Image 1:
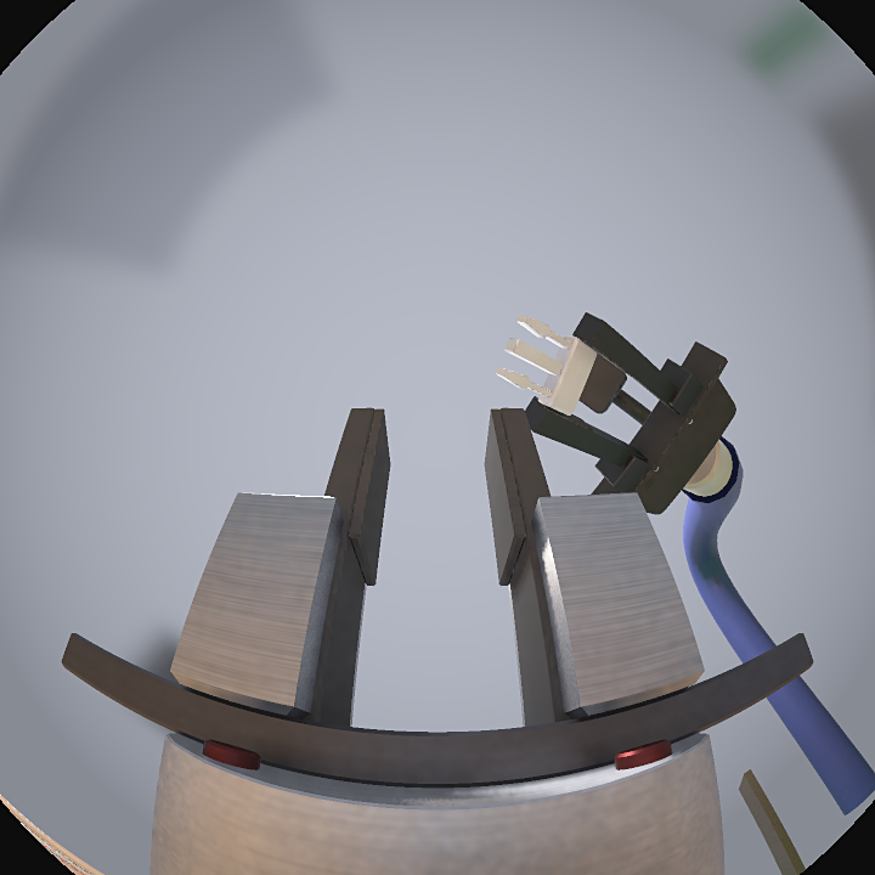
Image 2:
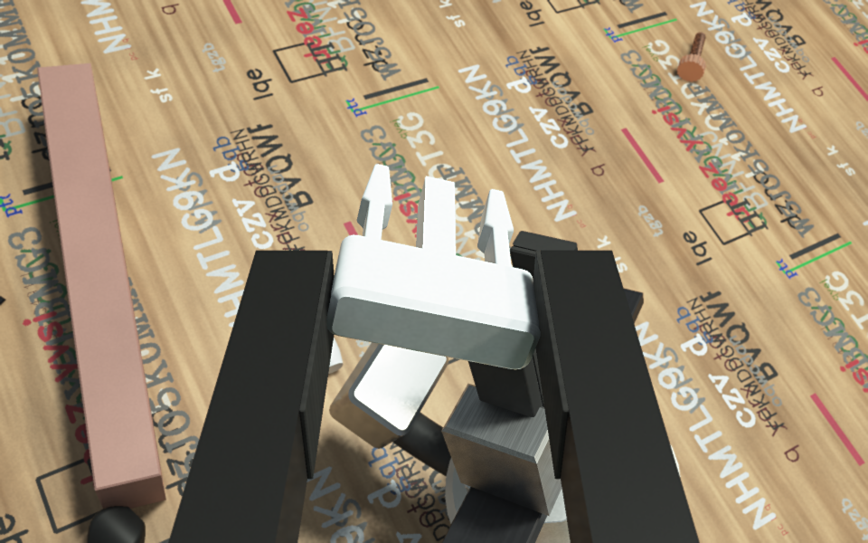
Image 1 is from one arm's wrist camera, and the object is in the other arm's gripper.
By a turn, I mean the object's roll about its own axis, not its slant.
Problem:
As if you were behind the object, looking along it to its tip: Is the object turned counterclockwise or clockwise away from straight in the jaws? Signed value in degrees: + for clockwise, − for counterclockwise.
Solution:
14
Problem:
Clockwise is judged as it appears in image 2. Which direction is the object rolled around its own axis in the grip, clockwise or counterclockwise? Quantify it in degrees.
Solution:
clockwise, 14°
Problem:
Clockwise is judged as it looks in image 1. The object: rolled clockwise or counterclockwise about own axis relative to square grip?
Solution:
counterclockwise
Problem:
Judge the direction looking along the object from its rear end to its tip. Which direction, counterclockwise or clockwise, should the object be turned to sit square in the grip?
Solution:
counterclockwise
